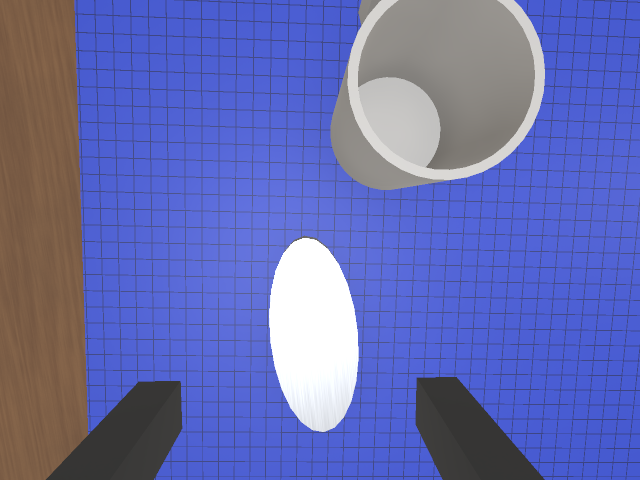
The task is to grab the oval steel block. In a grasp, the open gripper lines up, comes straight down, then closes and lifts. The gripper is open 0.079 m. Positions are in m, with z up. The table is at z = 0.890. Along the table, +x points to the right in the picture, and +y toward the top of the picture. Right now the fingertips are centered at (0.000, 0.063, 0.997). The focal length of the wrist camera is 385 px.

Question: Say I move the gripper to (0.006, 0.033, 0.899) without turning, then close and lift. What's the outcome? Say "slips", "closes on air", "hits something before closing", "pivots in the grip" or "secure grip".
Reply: secure grip
